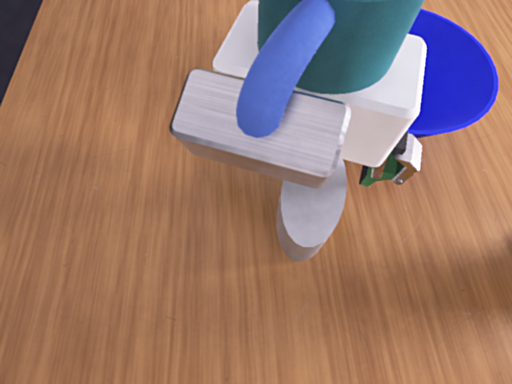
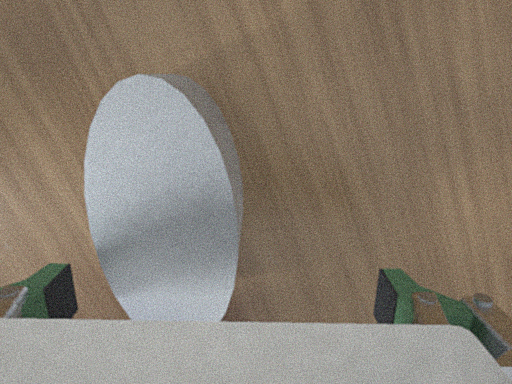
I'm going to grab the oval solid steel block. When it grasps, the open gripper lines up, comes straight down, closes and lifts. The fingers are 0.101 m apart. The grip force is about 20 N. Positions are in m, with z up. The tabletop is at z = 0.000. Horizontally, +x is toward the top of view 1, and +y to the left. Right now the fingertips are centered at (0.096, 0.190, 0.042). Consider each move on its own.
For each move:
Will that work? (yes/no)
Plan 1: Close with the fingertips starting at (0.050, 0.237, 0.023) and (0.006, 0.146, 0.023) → no
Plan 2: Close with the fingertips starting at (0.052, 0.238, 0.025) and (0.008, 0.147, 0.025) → no
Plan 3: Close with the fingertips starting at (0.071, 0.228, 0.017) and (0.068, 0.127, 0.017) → yes
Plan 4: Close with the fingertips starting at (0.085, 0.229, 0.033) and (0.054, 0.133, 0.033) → yes
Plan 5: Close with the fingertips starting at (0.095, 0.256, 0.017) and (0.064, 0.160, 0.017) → no
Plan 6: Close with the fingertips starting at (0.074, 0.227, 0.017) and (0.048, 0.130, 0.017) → yes
